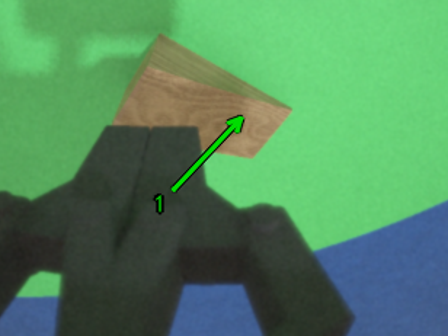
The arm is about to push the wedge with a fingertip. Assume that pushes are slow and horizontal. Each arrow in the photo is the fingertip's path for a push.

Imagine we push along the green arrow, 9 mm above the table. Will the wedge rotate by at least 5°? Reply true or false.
true
